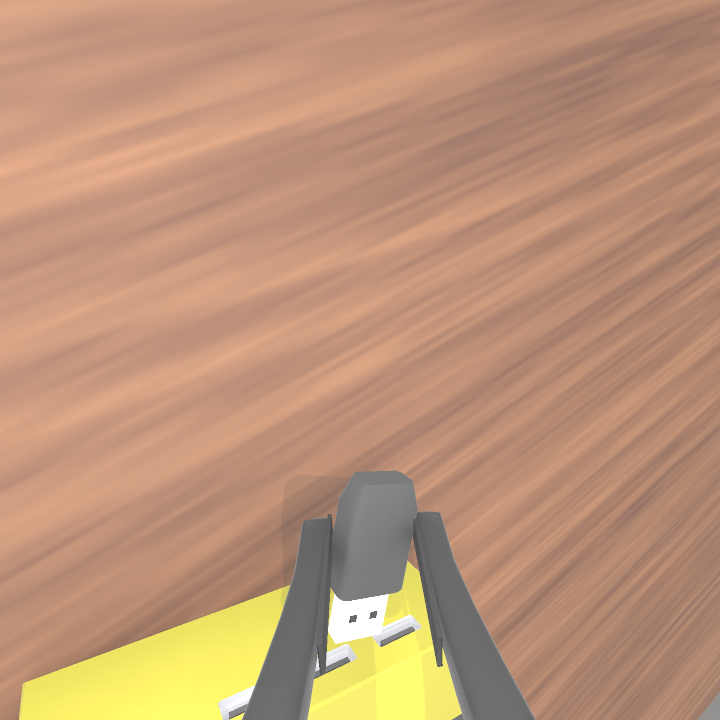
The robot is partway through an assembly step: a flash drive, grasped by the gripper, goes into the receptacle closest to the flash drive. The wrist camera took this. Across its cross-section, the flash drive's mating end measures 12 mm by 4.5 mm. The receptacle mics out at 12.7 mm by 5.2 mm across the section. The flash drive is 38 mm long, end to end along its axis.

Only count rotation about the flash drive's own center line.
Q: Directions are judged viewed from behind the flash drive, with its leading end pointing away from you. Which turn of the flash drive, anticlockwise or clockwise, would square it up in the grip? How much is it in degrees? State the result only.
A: 28° clockwise
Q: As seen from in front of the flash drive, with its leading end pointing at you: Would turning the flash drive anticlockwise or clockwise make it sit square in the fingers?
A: Anticlockwise
